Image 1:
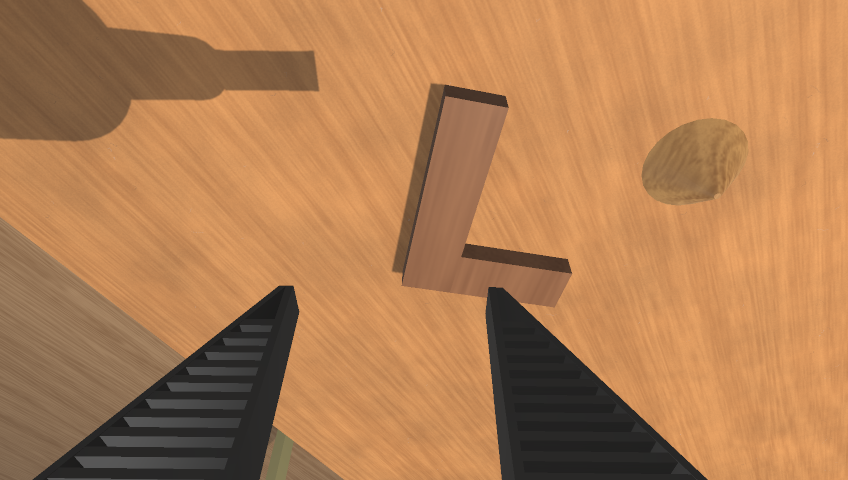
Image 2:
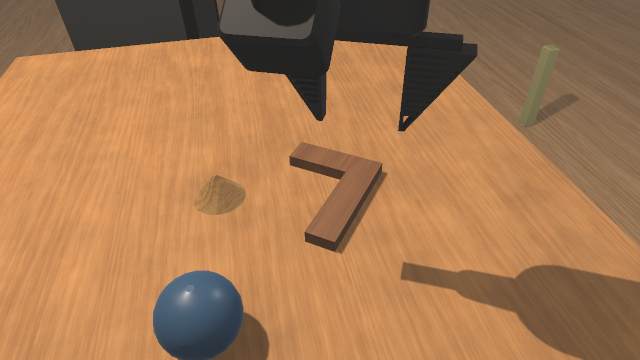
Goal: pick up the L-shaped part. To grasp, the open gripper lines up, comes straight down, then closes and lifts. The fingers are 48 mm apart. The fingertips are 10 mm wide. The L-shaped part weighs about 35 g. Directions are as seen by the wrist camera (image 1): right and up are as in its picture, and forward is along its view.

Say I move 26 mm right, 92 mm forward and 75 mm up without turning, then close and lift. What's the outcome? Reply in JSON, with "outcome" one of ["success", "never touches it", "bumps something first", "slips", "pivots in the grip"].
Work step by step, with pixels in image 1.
Open fingertips: [410, 102] and [521, 102]
Their height above the table: 7 mm
Way in: clear.
The fingers overlap it by 5 mm from their tips.
Width at the pads: 28 mm
Once gripped, the pads press on it about 5° from head-on.
Weight: about 35 g
Center of mass: [470, 230], 72 mm horizontally from the middle of where it's gripped
The pads can hold that.
Answer: {"outcome": "success"}

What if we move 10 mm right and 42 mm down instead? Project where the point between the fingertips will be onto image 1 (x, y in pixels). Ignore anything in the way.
[432, 465]

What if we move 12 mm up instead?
[391, 251]

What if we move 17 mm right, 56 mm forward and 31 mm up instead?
[447, 195]

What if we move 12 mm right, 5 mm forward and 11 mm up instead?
[437, 256]

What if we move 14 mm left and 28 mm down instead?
[336, 410]

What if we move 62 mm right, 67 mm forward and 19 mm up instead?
[563, 228]

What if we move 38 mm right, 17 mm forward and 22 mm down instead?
[527, 369]

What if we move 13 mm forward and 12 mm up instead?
[394, 249]
